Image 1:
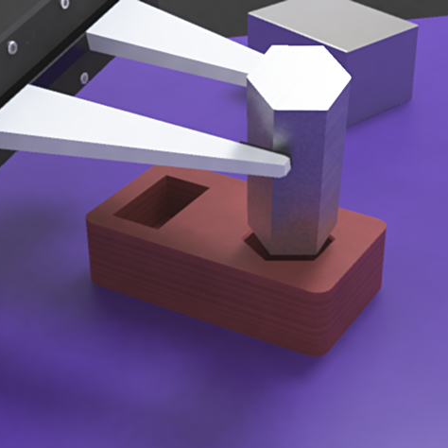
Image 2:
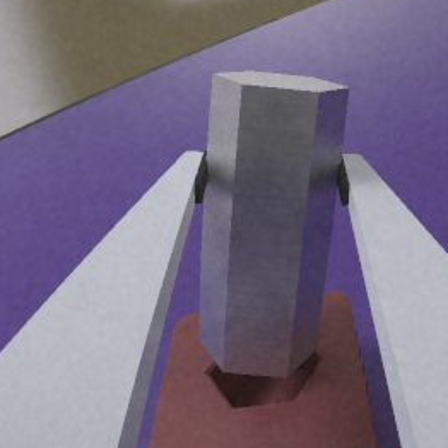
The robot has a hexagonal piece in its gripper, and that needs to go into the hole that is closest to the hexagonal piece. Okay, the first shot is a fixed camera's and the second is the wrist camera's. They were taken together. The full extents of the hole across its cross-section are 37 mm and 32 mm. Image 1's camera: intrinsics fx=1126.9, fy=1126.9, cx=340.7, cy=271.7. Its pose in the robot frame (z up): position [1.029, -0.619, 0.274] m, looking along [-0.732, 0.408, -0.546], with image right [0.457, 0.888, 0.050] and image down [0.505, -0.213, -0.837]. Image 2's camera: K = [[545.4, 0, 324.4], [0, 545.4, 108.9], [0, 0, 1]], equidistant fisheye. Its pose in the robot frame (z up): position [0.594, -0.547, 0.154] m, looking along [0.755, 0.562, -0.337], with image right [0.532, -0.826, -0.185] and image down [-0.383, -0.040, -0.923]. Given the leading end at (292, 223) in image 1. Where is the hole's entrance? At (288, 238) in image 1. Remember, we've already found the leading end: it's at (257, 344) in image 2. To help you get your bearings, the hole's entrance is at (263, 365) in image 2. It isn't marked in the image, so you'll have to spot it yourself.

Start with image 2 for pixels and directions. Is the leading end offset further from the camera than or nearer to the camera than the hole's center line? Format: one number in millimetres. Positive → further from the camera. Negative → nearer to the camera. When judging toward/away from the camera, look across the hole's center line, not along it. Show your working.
Image 2: leading end at (257, 344), hole at (263, 365)
Image 1: leading end at (292, 223), hole at (288, 238)
Let g be the gap along the axis, d the offset away from image 2's camera, and s the offset to the right in image 2
s ≈ 0.4 mm
In image 2 it looks 6.6 mm out along the axis: 0.72 g + 0.69 d = 6.6
In image 1 it looks 1.4 mm across the axis (right is positive): 0.98 d - 0.21 s = 1.4
Solving: g = 7.7 mm, d = 1.5 mm
Answer: +1.5
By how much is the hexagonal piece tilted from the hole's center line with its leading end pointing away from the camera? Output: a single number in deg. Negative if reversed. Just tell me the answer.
-5
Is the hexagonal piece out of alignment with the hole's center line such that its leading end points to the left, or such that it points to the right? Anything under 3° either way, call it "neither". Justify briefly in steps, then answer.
Leading end at (257, 344)
50 mm back along its center line: (270, 194)
If it were straight, that would be at (210, 209)
The difference has a component of 62.3 px to the right
At about 3.69 px/mm, that's 62.3 / 3.69 = 16.9 mm
Its back end leans asin(16.9 / 50) = 20° that way, so its leading end points to the left
Answer: Left
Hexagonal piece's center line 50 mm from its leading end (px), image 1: (296, 139)
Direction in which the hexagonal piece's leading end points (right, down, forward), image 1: [-0.06, 0.59, 0.80]
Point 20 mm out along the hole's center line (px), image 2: (246, 319)
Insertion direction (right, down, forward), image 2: [0.19, 0.92, 0.34]
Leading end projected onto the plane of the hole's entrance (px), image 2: (263, 361)
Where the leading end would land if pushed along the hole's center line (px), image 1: (291, 239)
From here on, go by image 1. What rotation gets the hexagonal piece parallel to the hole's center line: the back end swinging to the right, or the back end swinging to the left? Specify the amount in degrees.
Left, 1°
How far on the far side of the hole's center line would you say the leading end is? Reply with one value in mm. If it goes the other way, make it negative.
-0.7
